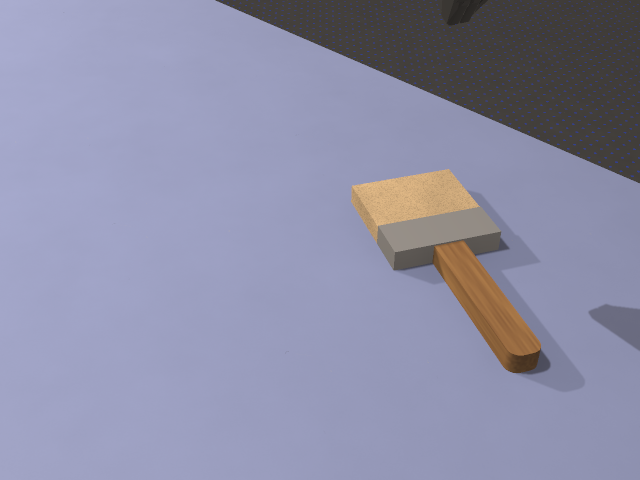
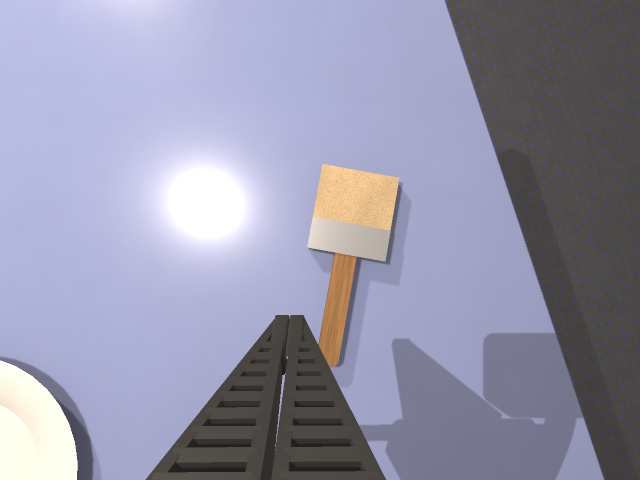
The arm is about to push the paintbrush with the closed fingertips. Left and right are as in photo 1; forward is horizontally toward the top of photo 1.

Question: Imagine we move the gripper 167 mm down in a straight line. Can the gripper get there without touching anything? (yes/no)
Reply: no
